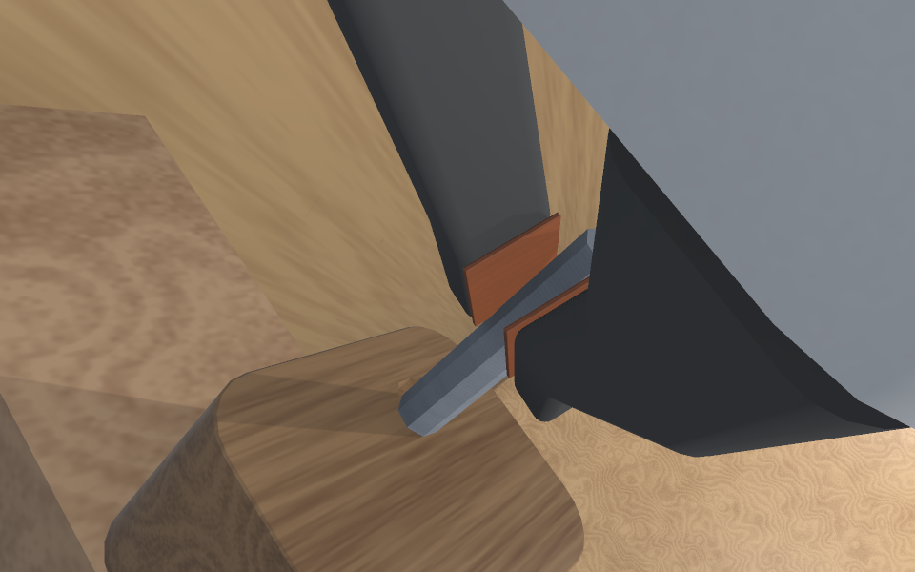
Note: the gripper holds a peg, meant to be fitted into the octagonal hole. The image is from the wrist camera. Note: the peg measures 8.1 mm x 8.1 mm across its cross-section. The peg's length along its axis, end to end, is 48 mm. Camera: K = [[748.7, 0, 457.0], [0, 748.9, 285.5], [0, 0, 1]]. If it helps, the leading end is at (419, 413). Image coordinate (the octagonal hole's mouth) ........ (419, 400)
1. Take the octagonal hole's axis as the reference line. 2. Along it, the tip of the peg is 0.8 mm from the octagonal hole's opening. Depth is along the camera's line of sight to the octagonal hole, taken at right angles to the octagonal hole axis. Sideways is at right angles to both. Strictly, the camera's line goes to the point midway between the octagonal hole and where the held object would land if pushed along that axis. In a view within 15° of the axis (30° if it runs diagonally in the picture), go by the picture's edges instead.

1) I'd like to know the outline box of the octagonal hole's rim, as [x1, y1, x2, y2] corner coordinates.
[398, 378, 439, 423]
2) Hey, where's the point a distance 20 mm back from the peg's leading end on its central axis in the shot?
(487, 355)
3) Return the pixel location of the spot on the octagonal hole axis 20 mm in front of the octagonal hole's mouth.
(490, 334)
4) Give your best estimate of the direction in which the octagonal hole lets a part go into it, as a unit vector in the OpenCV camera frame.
[-0.62, 0.63, 0.47]
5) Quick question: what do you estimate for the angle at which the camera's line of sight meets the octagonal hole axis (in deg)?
54
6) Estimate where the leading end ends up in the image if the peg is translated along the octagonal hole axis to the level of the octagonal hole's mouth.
(416, 416)
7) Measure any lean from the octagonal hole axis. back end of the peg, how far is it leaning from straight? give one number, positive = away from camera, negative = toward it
-8°
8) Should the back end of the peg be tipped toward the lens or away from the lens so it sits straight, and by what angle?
Away from the lens, 8°
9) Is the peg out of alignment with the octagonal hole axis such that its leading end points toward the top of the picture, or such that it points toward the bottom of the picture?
up
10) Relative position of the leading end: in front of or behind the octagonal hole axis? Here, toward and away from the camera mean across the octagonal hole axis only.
in front
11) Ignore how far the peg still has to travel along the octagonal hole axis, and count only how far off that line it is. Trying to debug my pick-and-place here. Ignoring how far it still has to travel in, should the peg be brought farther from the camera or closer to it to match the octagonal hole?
Farther
